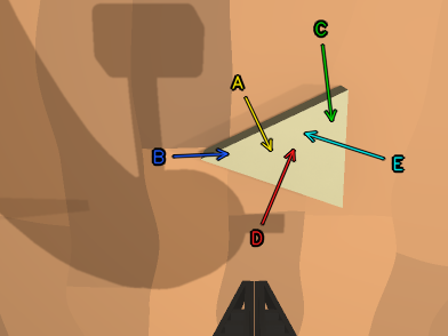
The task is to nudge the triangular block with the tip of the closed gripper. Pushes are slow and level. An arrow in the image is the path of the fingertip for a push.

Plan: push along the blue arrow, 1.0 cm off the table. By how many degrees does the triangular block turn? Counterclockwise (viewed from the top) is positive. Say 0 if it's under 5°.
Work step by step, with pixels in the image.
The push goes from (173, 156) to (227, 153).
In the image, it goes mostly right.
The center of mass is at (294, 150).
The push's line passes through the center of mass.
Pushing right, through the center of mass, slides it with almost no turn.
Answer: 0
